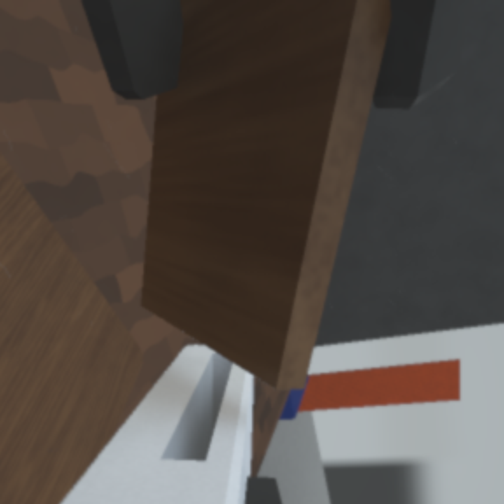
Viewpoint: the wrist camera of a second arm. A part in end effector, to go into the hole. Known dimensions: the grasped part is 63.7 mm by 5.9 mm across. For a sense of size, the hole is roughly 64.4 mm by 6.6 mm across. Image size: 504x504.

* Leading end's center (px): (203, 338)
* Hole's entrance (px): (210, 389)
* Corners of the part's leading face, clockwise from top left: (140, 306), (161, 307), (304, 389), (275, 390)
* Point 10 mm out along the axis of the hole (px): (209, 343)
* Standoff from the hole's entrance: 9.6 mm
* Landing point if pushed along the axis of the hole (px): (203, 380)
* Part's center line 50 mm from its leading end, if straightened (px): (199, 52)

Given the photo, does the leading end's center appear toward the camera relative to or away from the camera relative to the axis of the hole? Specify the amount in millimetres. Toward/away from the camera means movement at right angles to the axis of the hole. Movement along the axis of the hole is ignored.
Away, 6.9 mm

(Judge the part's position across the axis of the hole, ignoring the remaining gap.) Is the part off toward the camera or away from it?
away

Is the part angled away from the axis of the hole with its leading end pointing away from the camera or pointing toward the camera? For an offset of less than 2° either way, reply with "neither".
neither

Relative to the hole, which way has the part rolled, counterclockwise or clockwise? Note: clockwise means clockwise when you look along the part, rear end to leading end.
Counterclockwise

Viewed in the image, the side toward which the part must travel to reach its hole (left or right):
Right

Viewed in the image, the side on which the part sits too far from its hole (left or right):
Left

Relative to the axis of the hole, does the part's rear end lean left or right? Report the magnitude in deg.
Right, 8°

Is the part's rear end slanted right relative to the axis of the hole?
Yes

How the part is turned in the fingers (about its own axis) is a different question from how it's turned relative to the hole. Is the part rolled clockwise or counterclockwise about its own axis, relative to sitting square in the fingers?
Clockwise
